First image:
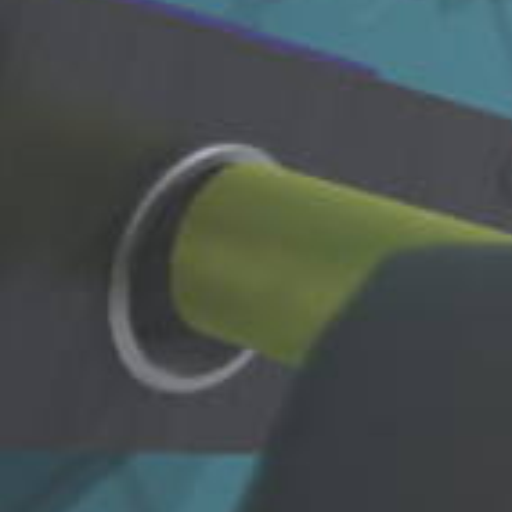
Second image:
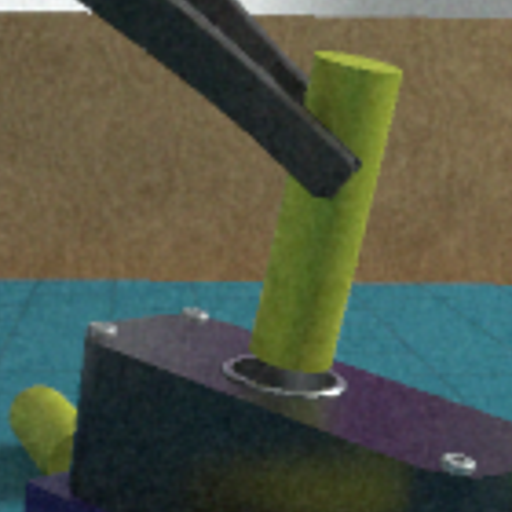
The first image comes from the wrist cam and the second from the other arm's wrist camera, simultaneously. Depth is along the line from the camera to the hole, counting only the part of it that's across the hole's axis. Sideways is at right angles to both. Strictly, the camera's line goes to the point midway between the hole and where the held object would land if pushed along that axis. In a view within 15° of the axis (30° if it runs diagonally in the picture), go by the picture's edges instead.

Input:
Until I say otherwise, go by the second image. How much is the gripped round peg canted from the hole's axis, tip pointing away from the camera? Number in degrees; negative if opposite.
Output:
+3

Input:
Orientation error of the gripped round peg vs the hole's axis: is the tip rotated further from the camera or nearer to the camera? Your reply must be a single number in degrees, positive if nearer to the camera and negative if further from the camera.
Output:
-3

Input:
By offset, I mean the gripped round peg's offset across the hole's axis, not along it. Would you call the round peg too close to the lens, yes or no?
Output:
No

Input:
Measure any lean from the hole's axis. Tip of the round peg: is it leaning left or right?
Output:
Left.

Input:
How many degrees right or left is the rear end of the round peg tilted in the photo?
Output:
4° right.

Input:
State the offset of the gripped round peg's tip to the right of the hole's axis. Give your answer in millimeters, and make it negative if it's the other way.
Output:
+1
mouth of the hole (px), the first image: (214, 269)
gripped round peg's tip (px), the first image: (233, 247)
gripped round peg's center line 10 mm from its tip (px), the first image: (319, 275)
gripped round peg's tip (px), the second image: (289, 356)
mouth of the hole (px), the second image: (284, 373)
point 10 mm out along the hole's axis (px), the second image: (292, 321)
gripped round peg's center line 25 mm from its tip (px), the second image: (319, 228)
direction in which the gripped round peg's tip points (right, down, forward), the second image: [-0.20, 0.93, 0.32]
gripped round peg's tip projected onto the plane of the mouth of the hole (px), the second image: (287, 369)
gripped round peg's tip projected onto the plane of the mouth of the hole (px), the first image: (212, 240)

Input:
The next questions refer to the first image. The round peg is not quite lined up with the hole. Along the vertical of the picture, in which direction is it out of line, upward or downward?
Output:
Upward

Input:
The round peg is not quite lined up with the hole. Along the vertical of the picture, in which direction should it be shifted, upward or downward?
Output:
Downward
